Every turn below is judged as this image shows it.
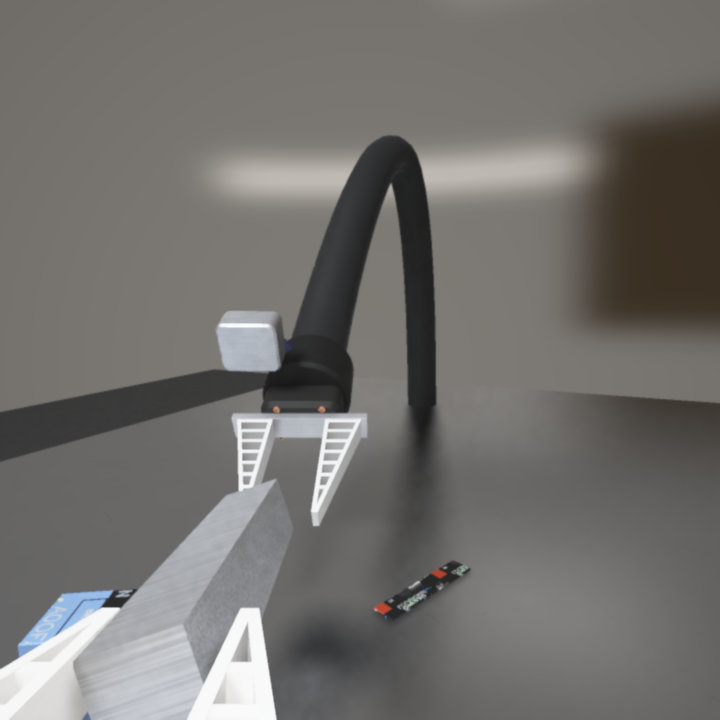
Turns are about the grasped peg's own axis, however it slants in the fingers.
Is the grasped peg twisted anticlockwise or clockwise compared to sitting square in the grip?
Anticlockwise
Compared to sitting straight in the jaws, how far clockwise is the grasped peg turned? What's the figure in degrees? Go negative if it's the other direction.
-19
